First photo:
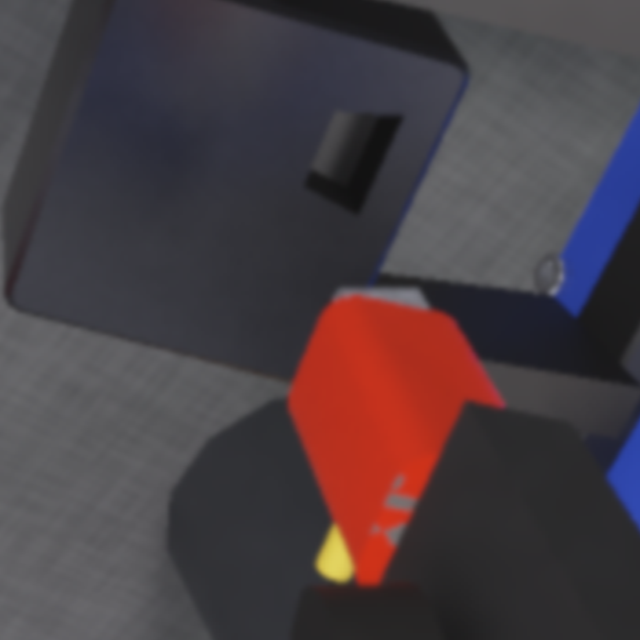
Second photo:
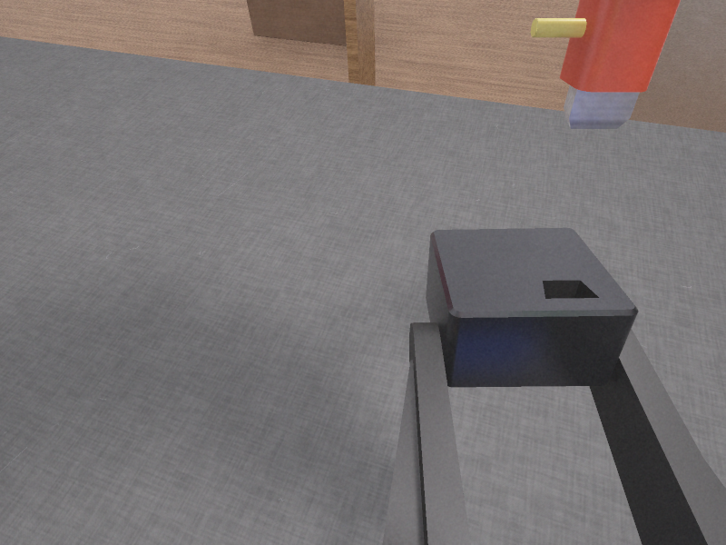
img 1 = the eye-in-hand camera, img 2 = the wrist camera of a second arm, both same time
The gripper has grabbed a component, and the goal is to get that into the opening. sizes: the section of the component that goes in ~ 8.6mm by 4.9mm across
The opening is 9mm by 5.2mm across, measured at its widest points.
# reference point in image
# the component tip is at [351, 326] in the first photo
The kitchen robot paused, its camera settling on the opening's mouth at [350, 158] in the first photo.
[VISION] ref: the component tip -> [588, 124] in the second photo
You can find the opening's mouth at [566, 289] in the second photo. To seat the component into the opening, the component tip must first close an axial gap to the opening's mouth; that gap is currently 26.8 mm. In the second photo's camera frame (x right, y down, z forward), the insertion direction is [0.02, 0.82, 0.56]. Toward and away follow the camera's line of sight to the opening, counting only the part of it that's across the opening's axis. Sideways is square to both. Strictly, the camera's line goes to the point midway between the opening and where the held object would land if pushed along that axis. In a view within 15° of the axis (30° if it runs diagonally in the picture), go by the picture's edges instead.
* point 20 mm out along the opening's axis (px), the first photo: [401, 273]
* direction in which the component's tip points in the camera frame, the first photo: [0.00, -0.49, 0.87]
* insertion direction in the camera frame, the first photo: [0.05, -0.50, 0.86]
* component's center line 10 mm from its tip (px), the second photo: [612, 48]
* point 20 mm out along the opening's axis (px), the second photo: [599, 179]
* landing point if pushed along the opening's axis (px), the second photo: [548, 275]
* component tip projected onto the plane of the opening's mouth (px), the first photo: [291, 163]
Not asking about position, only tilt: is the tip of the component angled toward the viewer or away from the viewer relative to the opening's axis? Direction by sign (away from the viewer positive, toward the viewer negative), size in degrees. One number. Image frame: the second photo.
+1.7
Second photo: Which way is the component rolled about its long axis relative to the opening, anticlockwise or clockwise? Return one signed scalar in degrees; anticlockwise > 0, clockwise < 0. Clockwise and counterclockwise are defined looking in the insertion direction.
+1.4
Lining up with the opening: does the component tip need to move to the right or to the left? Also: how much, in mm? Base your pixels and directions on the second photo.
3.4 mm right
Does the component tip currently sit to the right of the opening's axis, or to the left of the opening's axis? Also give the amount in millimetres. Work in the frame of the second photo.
3.4 mm left
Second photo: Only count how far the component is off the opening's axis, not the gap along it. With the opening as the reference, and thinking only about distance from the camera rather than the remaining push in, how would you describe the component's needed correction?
Closer to the camera
